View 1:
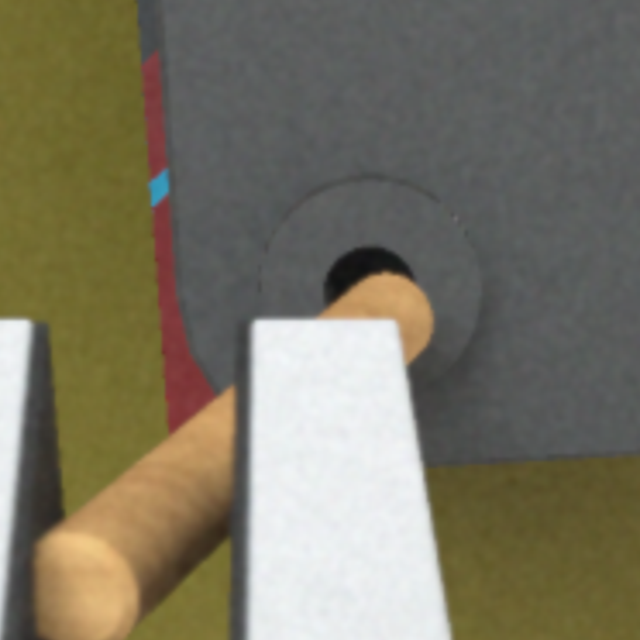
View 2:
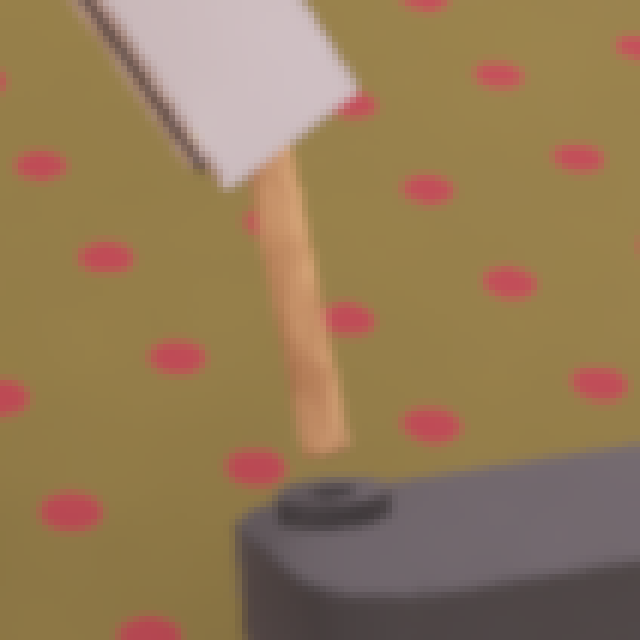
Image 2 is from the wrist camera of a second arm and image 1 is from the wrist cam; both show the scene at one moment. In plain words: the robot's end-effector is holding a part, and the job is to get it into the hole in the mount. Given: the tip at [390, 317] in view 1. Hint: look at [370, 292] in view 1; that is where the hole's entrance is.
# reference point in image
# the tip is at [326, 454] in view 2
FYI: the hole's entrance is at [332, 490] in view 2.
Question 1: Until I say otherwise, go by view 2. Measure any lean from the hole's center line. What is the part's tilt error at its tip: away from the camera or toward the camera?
The tip is off by 15° toward the camera.
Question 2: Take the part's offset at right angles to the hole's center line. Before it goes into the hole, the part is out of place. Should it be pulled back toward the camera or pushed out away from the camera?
Pushed out
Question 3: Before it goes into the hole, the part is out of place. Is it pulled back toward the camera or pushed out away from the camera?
Pulled back
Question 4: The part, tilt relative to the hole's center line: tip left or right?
right
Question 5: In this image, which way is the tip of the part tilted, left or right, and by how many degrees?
Right, 7 degrees
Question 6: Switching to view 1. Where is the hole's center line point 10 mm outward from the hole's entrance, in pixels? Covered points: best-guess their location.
[374, 321]
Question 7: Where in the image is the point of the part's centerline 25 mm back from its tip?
[268, 425]
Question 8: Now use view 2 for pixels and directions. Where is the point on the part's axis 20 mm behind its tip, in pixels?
[293, 286]
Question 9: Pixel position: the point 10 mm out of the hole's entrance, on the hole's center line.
[326, 408]
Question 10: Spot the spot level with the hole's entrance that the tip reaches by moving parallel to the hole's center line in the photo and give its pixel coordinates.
[329, 493]
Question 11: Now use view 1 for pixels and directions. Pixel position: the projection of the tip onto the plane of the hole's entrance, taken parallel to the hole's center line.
[387, 303]
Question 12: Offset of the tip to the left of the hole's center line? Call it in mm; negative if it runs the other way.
-1
